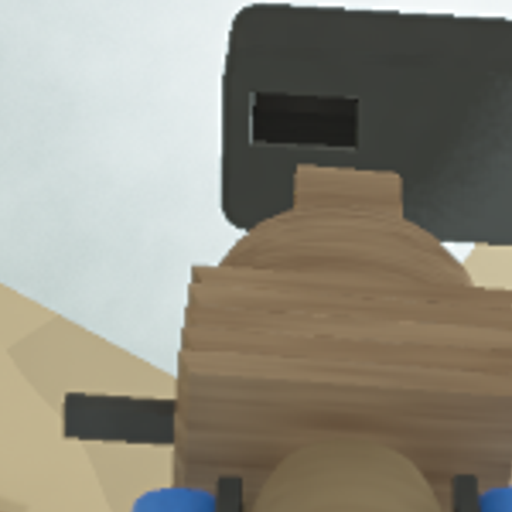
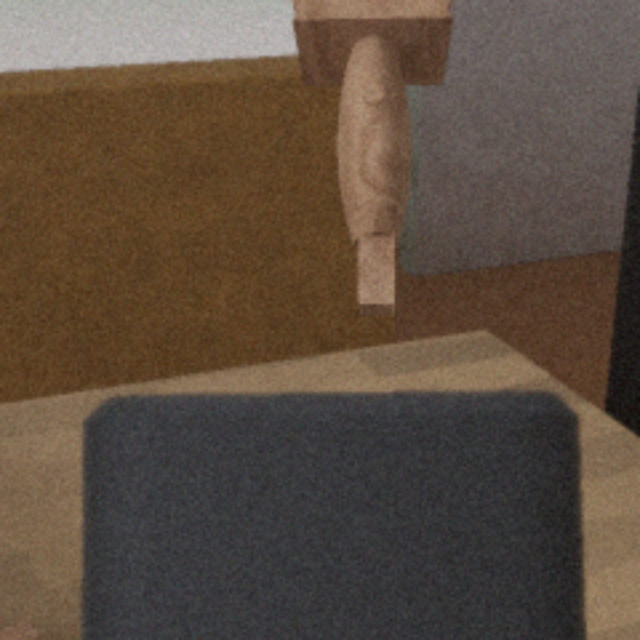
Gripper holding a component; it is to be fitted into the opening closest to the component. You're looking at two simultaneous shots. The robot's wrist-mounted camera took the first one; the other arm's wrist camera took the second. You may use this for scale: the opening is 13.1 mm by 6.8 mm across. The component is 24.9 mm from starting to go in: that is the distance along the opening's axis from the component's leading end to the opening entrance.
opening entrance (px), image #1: [304, 121]
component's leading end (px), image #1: [346, 189]
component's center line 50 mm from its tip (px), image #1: [347, 448]
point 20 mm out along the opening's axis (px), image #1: [300, 193]
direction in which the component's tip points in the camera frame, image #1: [-0.04, -0.53, 0.85]
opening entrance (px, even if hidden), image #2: [357, 473]
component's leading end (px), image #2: [377, 309]
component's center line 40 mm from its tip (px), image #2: [373, 56]
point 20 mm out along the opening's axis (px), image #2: [355, 345]
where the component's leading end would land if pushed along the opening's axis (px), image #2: [379, 471]
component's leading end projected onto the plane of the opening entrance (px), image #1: [346, 100]
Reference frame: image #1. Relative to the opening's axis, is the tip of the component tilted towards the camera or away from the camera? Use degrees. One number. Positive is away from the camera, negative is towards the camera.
0
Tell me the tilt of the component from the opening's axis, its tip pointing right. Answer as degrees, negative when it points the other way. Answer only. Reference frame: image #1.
0
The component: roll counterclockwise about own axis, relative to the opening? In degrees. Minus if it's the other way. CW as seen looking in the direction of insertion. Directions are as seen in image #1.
-2
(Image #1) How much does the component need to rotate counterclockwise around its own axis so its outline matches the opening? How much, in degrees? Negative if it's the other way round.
2
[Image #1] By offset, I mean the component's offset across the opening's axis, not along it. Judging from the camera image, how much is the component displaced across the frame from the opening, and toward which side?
5.2 mm toward the right
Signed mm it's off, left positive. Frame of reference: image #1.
-5.2 mm
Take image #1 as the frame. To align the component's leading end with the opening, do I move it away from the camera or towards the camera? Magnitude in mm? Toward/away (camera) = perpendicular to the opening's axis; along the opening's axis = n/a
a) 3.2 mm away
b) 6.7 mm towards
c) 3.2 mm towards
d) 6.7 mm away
a
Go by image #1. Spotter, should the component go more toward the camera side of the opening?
No
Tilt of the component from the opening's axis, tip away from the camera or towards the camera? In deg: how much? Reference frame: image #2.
0°
